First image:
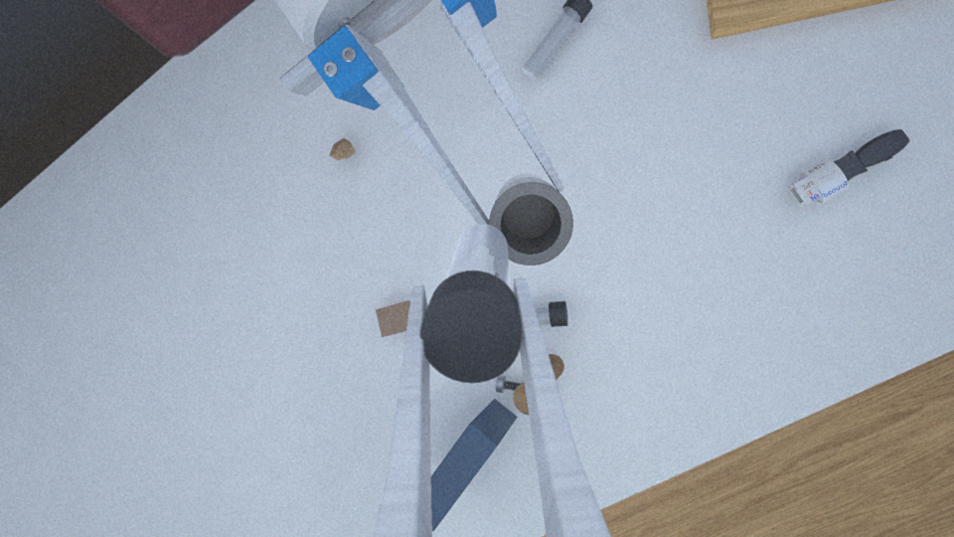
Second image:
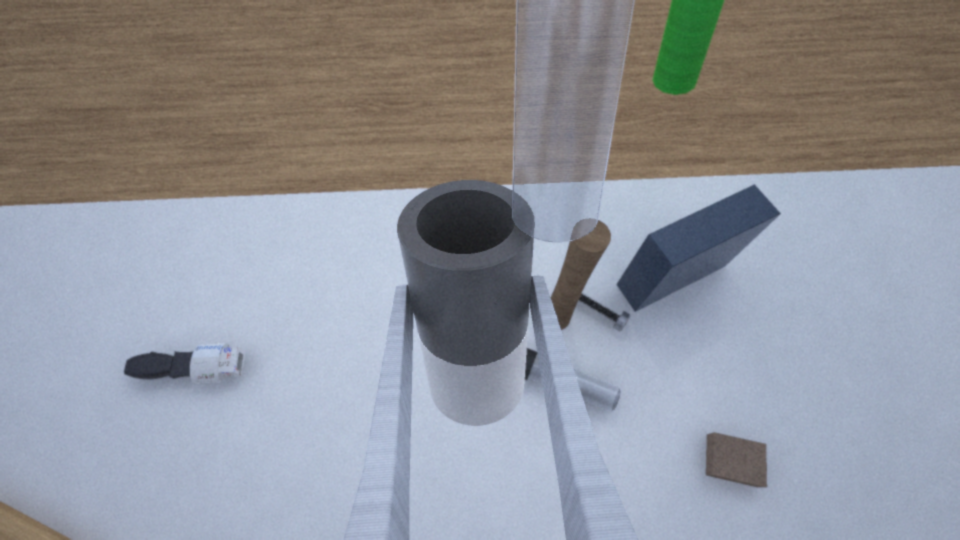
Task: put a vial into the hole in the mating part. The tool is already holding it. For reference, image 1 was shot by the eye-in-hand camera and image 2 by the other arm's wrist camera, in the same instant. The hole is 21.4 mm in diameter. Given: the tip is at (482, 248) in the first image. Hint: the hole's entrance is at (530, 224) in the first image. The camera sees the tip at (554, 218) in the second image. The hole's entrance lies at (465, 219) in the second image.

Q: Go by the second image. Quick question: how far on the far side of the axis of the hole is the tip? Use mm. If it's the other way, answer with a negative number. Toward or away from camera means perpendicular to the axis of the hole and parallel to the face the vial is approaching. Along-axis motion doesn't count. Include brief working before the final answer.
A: Tip at (554, 218), hole at (465, 219)
Gap along the axis ≈ 0.9 mm
Pushed straight in, it lands at (553, 221)
Its miss has a component of 1.0 px towards the camera
Scale that way ≈ 3.04 px/mm
Offset = 1.0 / 3.04 = 0.3 mm
So: -0.3
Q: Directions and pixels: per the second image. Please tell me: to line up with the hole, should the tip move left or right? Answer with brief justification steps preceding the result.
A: Tip at (554, 218), hole at (465, 219)
Gap along the axis ≈ 0.9 mm
Pushed straight in, it lands at (553, 221)
Its miss has a component of 88.3 px right
Scale that way ≈ 4.67 px/mm
Offset = 88.3 / 4.67 = 18.9 mm
So: left
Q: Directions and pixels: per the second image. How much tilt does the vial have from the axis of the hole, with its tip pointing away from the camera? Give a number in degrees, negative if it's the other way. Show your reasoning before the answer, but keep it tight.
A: Tip at (554, 218)
30 mm back along its center line: (567, 75)
If it were straight, that would be at (568, 80)
The difference has a component of 5.6 px away from the camera
At about 2.71 px/mm, that's 5.6 / 2.71 = 2.1 mm
Its tail end leans asin(2.1 / 30) = 4° that way, so its tip points towards the camera
So: -4
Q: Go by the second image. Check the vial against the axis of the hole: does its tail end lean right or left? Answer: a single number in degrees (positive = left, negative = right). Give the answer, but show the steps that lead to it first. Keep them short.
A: Tip at (554, 218)
30 mm back along its center line: (567, 75)
If it were straight, that would be at (568, 80)
The difference has a component of 0.0 px right
At about 5.99 px/mm, that's 0.0 / 5.99 = 0.0 mm
Its tail end leans asin(0.0 / 30) = 0° that way
So: 0
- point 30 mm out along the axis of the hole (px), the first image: (533, 239)
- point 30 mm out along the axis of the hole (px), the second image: (456, 85)
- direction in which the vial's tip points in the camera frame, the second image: [0.03, 0.74, 0.68]
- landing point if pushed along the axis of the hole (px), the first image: (482, 247)
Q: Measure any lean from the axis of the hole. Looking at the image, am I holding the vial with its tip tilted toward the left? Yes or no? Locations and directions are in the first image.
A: Yes
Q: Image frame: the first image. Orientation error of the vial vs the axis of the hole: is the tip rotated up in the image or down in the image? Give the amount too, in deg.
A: 4 deg up
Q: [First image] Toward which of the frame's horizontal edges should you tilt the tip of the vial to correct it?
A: Toward the bottom edge
